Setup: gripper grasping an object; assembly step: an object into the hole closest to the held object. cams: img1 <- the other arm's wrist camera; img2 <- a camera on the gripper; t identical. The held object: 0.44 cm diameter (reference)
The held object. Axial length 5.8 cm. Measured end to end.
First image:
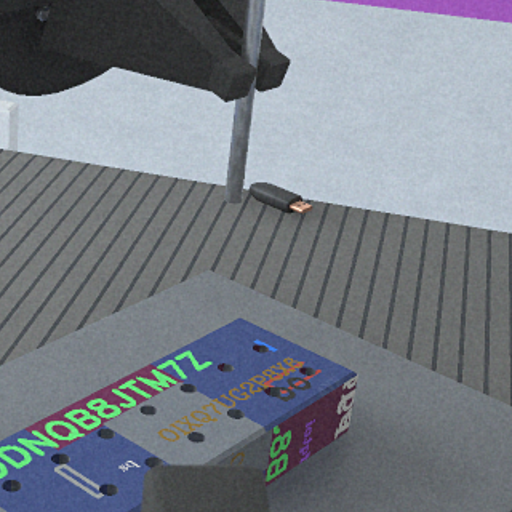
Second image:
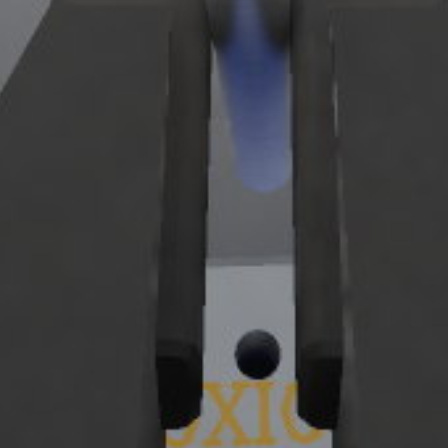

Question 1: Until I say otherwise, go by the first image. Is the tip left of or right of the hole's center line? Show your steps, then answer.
Tip at x=232, y=200, hole at x=196, y=437
Gap along the axis ≈ 73.2 mm
Pushed straight in, it lands at x=205, y=442
Its miss has a component of 9.1 px right
Scale that way ≈ 3.63 px/mm
Offset = 9.1 / 3.63 = 2.5 mm
=> right
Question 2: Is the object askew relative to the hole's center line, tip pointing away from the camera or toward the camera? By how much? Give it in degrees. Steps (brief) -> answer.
If it were straight, the object would be seen about 67° from end-on
It's seen about 69° from end-on
Its top leans 69 - 67 = 2° away from the camera, so its tip points toward the camera
=> toward, 2°
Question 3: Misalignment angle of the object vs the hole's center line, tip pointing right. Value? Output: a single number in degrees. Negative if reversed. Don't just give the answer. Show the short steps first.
Tip at x=232, y=200
30 mm back along its center line: x=246, y=84
If it were straight, that would be at x=246, y=86
The difference has a component of 0.3 px right
At about 4.19 px/mm, that's 0.3 / 4.19 = 0.1 mm
Its top leans asin(0.1 / 30) = 0° that way
=> 0
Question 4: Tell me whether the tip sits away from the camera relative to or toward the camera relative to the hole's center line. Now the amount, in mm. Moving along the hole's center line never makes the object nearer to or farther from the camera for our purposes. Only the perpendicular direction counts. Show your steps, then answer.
Tip at x=232, y=200, hole at x=196, y=437
Gap along the axis ≈ 73.2 mm
Pushed straight in, it lands at x=205, y=442
Its miss has a component of 4.1 px toward the camera
Scale that way ≈ 2.05 px/mm
Offset = 4.1 / 2.05 = 2.0 mm
=> toward, 2.0 mm
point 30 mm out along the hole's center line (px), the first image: x=206, y=344
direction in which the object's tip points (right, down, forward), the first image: [-0.05, 0.92, 0.39]
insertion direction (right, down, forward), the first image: [-0.05, 0.90, 0.43]
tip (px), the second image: x=264, y=161
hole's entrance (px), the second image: x=257, y=354
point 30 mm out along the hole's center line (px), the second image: x=259, y=309
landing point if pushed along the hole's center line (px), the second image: x=258, y=323
